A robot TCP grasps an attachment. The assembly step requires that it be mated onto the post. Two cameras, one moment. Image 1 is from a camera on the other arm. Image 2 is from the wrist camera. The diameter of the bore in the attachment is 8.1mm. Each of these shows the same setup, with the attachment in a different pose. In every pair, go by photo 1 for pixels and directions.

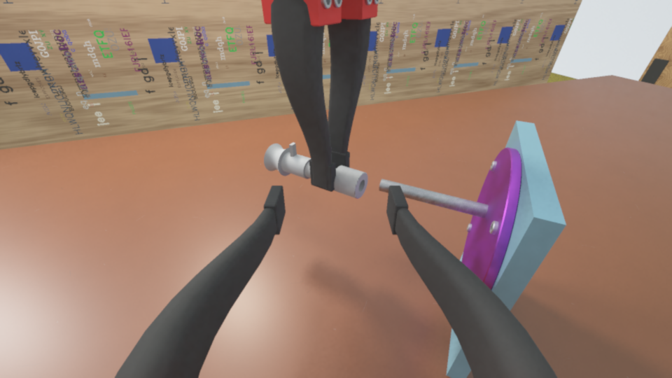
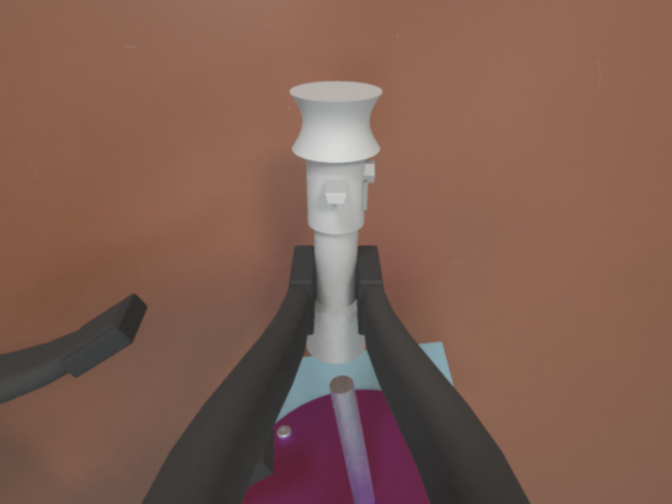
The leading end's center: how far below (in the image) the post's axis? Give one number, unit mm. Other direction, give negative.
4
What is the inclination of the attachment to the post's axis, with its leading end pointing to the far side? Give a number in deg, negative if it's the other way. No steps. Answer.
-8
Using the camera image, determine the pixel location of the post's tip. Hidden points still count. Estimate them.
(380, 184)
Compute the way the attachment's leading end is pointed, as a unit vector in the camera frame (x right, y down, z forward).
[0.84, 0.29, -0.45]
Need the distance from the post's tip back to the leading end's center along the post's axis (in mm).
12 mm

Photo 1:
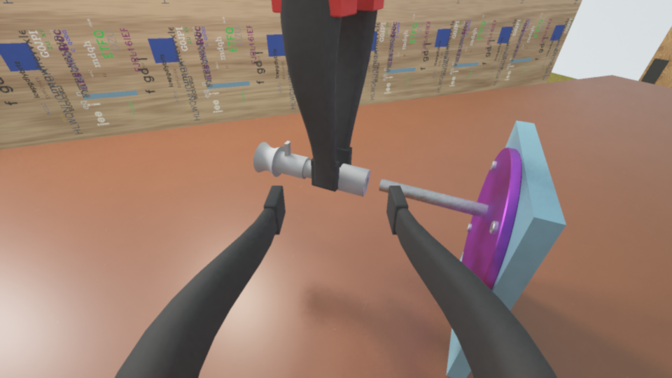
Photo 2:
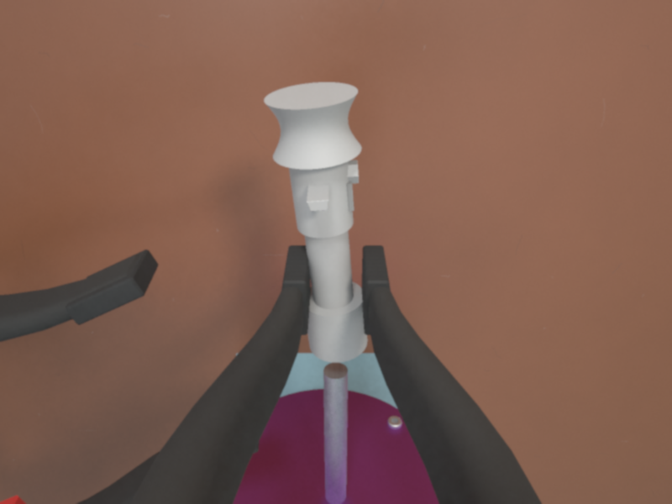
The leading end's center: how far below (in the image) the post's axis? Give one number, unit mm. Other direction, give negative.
1
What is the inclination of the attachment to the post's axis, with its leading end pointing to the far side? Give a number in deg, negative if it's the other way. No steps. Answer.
6
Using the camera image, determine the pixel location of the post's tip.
(380, 184)
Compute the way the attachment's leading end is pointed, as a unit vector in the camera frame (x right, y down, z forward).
[0.94, 0.24, -0.23]
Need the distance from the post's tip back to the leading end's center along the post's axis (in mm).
9 mm
